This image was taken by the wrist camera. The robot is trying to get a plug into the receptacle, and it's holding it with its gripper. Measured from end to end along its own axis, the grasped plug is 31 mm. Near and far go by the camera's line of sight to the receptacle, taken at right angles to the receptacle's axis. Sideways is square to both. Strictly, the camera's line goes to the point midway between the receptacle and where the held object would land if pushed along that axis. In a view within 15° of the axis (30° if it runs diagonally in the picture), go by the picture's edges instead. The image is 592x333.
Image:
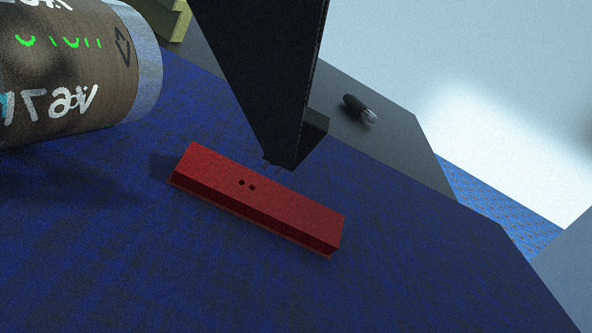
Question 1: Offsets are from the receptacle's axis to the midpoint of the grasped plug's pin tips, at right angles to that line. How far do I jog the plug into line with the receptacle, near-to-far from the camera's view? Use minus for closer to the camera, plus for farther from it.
+12 mm
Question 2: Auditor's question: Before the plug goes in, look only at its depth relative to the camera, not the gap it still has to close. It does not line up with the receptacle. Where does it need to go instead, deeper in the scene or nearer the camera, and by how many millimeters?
Deeper in the scene, 12 mm
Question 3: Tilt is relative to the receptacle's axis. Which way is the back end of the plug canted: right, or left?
It's canted right.
